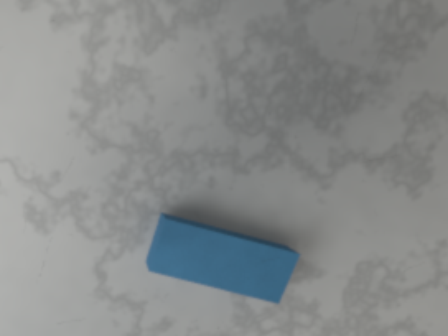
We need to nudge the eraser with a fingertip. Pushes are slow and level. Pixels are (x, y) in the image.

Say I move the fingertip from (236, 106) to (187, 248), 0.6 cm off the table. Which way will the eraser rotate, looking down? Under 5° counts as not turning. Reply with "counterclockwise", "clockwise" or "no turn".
counterclockwise

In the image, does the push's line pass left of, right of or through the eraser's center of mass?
Left of it

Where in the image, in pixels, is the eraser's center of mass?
(219, 258)

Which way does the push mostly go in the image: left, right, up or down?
down
